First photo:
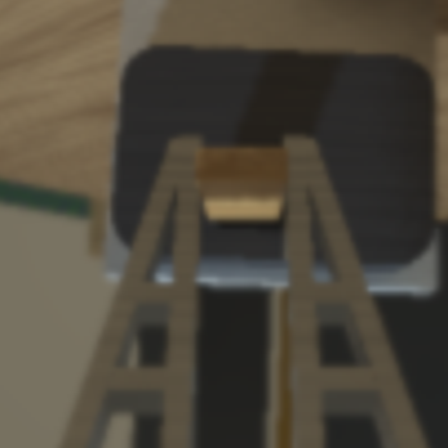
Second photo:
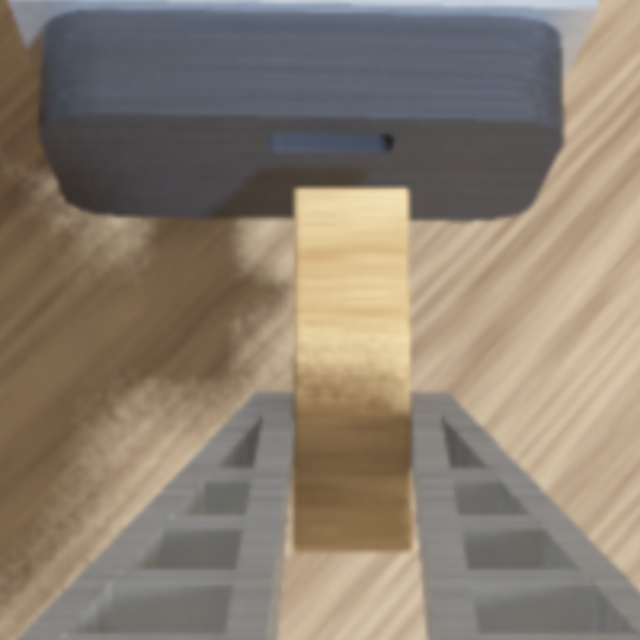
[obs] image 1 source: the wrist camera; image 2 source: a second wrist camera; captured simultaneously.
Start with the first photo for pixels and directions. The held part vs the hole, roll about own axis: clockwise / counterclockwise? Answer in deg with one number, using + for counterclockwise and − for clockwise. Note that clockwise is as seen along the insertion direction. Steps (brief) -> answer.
Across its tip, its midline runs from (207, 204) to (279, 203)
Matched to the hole, that would run from (207, 202) to (279, 205)
So it's rolled about 3° counterclockwise
So: 3
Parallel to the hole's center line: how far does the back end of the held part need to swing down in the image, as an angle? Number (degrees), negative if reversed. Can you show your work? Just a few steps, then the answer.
Tip at (243, 204)
30 mm back along its center line: (242, 177)
If it were straight, that would be at (243, 165)
The difference has a component of 12.1 px down in the image
At about 6.46 px/mm, that's 12.1 / 6.46 = 1.9 mm
Its back end leans asin(1.9 / 30) = 4° that way, so its tip points up in the image
So: -4
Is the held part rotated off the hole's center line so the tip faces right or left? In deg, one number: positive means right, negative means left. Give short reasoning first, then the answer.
Tip at (243, 204)
30 mm back along its center line: (242, 177)
If it were straight, that would be at (243, 165)
The difference has a component of 0.8 px left
At about 6.56 px/mm, that's 0.8 / 6.56 = 0.1 mm
Its back end leans asin(0.1 / 30) = 0° that way
So: 0
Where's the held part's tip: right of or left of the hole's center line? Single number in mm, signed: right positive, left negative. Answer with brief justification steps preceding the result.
Tip at (243, 204), hole at (256, 211)
Gap along the axis ≈ 6.5 mm
Pushed straight in, it lands at (243, 210)
Its miss has a component of 12.8 px left
Scale that way ≈ 5.28 px/mm
Offset = 12.8 / 5.28 = 2.4 mm
So: -2.4
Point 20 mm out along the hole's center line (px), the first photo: (257, 189)
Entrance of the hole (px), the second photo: (330, 142)
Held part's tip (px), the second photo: (351, 196)
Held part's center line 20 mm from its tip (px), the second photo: (351, 361)
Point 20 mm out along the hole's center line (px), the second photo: (329, 308)
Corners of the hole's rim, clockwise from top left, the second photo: (266, 132), (395, 134), (391, 153), (267, 151)
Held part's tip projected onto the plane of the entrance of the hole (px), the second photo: (351, 143)
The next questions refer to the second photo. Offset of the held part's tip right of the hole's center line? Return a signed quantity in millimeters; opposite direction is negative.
2.4
